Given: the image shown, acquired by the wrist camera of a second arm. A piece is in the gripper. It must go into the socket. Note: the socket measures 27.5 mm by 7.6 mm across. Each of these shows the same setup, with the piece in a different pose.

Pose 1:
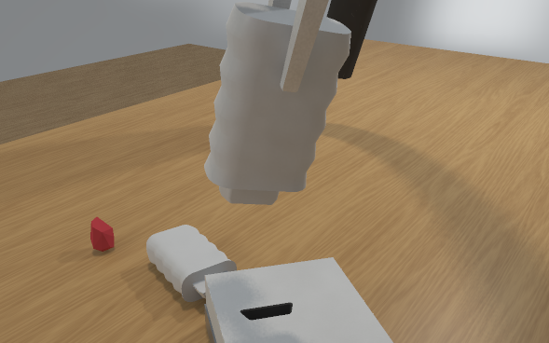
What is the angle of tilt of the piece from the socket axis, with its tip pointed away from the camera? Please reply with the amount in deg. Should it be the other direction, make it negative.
4.5
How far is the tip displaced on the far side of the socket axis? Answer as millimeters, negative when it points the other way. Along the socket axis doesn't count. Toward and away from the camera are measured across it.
-4
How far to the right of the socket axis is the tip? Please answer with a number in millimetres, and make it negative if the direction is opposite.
-10
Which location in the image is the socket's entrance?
(268, 311)

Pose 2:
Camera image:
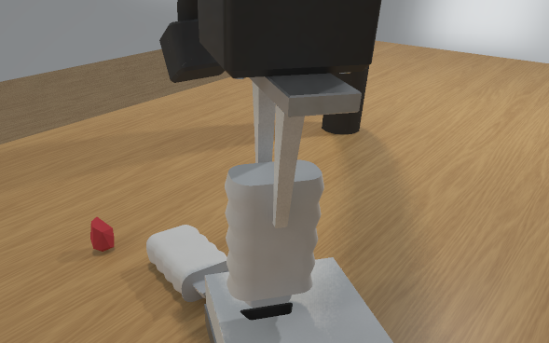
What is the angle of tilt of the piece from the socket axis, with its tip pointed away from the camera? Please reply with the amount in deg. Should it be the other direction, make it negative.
0.0
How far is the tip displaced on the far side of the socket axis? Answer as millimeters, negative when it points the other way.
0
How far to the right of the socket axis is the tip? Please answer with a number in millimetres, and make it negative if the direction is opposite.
0
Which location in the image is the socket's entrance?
(268, 311)

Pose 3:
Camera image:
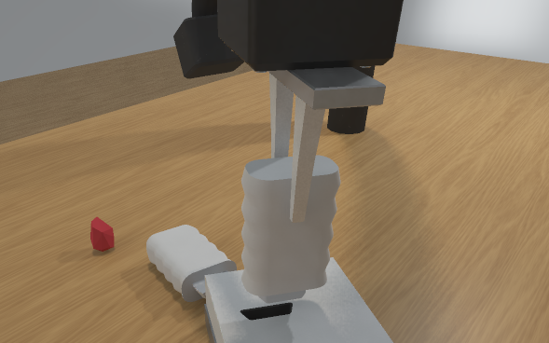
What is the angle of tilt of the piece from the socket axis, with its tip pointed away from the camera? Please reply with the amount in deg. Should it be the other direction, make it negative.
0.1
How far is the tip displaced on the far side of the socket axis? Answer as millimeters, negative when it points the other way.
2
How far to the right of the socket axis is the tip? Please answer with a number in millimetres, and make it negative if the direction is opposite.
7
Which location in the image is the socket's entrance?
(268, 311)

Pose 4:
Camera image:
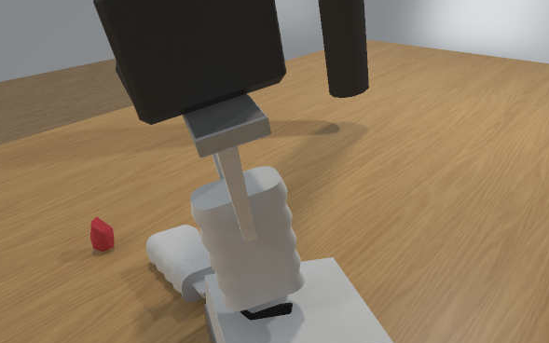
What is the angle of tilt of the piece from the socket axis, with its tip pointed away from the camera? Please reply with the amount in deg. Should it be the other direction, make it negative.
5.2
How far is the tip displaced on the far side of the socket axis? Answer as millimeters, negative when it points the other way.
3
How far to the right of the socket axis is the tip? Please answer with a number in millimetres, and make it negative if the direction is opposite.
-1
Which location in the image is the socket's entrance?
(268, 311)

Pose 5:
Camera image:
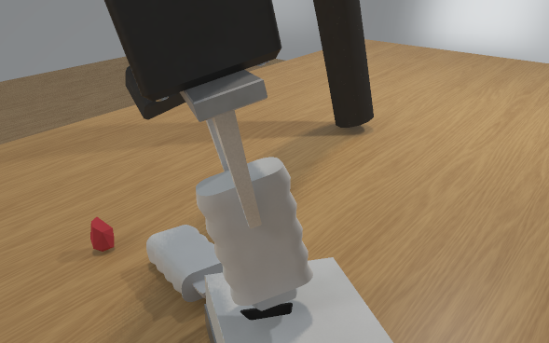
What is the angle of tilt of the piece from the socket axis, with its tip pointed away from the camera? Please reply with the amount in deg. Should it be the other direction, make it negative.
-0.8
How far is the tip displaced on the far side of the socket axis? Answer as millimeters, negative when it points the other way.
1
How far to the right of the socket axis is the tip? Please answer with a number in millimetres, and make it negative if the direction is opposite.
4
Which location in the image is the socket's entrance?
(268, 311)

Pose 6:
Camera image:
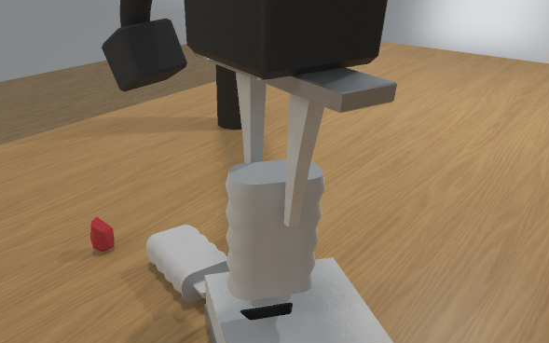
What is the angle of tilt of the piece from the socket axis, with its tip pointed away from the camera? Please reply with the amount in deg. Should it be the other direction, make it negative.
0.1
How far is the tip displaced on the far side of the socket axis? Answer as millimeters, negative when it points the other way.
0
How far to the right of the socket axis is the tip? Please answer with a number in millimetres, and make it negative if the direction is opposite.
0
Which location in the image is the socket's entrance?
(268, 311)

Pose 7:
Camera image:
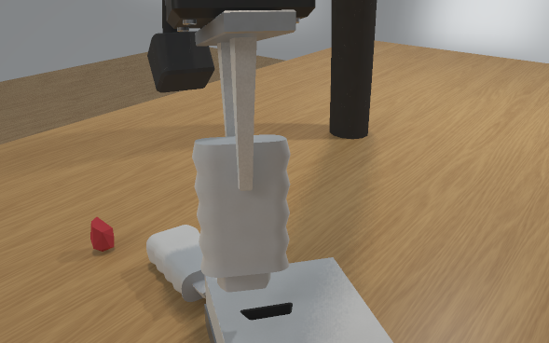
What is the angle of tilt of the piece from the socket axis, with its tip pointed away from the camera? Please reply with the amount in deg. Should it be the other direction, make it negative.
-11.7
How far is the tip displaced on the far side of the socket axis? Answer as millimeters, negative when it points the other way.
-3
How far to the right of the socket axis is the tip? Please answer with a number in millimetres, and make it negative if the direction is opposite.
-12
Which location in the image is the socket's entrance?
(268, 311)

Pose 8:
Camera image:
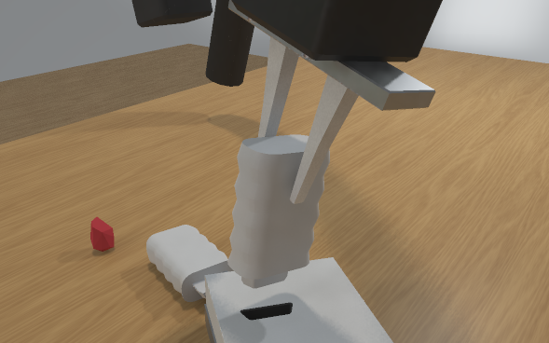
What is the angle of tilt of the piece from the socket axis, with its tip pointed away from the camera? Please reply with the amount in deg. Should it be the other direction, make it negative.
-4.1
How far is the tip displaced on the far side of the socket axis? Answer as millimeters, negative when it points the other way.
5
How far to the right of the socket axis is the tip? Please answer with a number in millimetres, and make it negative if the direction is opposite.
-2
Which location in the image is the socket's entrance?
(268, 311)
